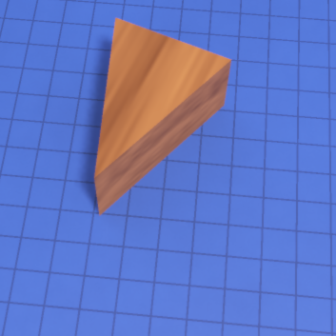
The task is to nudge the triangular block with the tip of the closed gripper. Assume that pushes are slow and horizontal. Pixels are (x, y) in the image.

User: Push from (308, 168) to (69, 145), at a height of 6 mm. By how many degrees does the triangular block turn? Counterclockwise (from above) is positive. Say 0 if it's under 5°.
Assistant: -41
